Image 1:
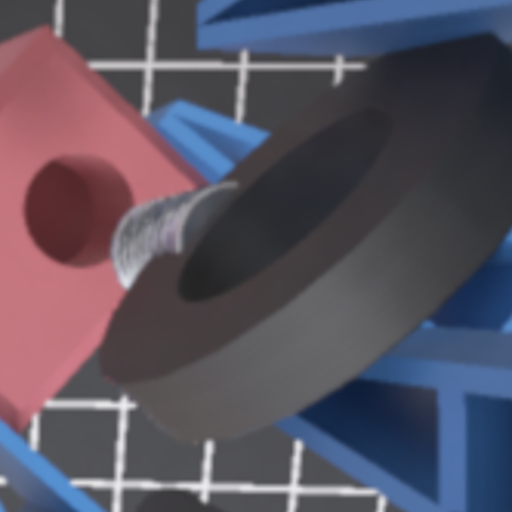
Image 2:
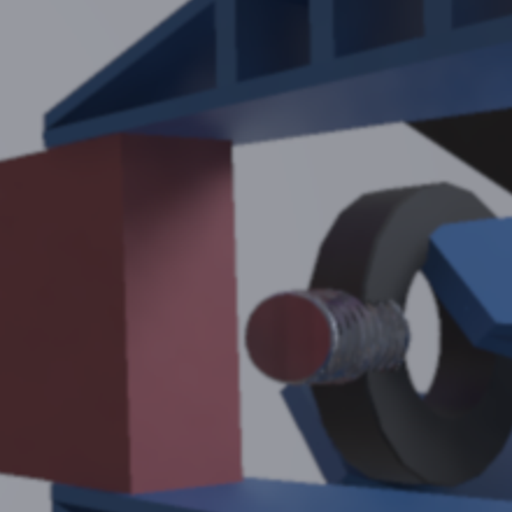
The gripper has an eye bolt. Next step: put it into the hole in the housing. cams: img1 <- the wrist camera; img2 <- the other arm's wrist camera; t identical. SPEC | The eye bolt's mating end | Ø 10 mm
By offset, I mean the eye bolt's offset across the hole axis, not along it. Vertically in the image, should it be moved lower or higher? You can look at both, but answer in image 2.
Lower
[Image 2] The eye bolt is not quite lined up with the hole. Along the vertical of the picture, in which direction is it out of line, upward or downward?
Upward
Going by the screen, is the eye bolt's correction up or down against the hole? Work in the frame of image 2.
The correction is down on the screen.
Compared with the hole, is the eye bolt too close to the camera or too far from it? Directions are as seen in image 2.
Too close
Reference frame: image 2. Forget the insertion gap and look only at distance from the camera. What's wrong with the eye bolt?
Too close to the camera.
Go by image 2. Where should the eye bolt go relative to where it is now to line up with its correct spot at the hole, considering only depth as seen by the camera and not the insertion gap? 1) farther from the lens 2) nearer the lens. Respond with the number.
1
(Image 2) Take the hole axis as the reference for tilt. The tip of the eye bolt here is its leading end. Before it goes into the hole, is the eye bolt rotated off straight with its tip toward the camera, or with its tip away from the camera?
It's rotated with its tip toward the camera.
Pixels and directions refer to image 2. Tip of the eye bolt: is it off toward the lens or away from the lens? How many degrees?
Toward the lens, 4°
